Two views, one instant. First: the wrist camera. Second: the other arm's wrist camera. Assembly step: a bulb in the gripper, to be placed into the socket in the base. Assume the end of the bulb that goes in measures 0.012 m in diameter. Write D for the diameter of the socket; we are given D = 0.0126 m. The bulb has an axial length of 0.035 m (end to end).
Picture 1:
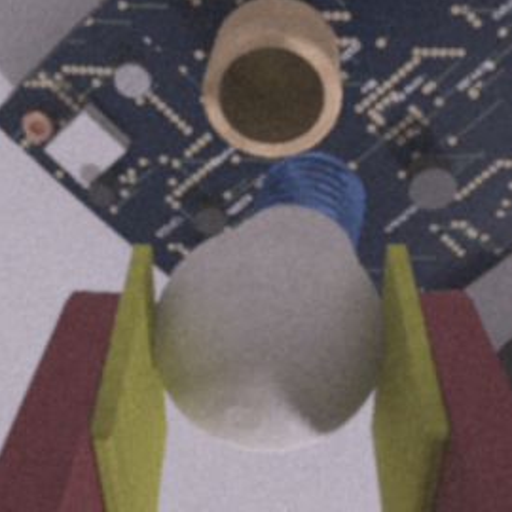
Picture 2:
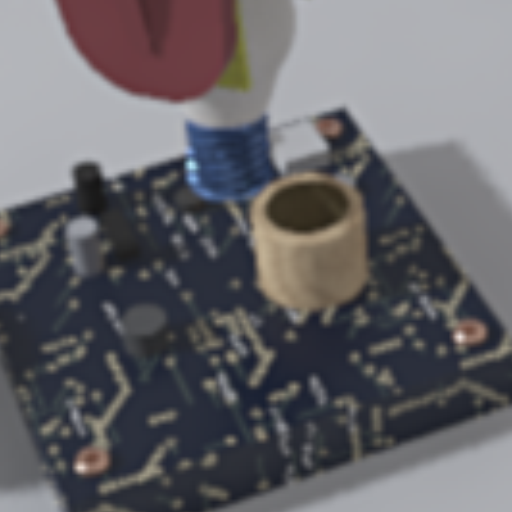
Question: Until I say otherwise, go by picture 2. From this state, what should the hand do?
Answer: Swing the bulb's rear end 3 degrees to the left and 8 degrees nearer to the camera, pivoting on its leading end. Move the bulb 10.5 mm to the right. Then push it straight in.
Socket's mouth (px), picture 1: x=271, y=96
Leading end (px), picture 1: x=314, y=194
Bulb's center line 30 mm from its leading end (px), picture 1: x=257, y=373
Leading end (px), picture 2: x=230, y=181
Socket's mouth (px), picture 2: x=306, y=206
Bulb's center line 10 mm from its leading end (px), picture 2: x=226, y=119
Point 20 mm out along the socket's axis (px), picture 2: x=295, y=95
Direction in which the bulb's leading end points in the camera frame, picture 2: [0.02, 0.84, 0.54]
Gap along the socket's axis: 6.5 mm
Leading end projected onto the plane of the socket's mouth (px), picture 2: x=235, y=216
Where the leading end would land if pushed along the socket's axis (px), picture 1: x=314, y=166

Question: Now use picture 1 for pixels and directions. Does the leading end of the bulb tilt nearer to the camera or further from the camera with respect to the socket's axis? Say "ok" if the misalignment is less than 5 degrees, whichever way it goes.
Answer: ok

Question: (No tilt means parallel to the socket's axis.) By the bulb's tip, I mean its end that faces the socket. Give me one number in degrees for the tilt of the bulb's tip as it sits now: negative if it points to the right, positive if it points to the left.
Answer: -9°

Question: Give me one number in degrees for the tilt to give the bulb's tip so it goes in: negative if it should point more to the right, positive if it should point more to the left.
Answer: +9°
